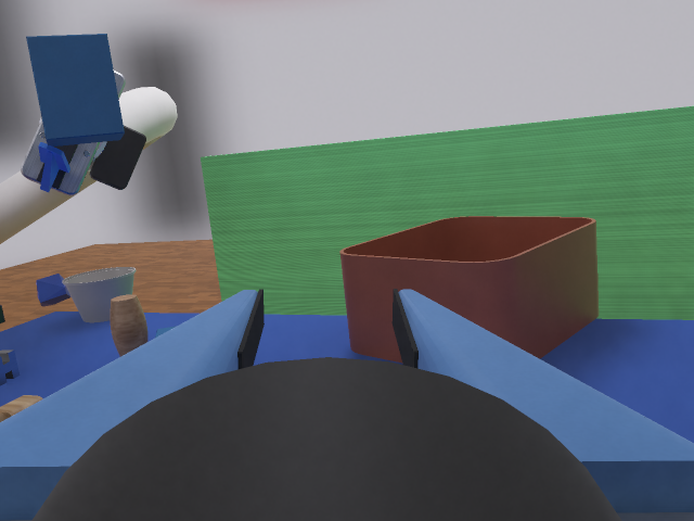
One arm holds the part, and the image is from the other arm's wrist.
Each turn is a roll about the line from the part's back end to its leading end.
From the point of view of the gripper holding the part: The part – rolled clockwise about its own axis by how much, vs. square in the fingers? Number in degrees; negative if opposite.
32
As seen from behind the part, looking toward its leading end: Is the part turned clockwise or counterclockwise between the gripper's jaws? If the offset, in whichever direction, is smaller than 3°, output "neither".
Clockwise
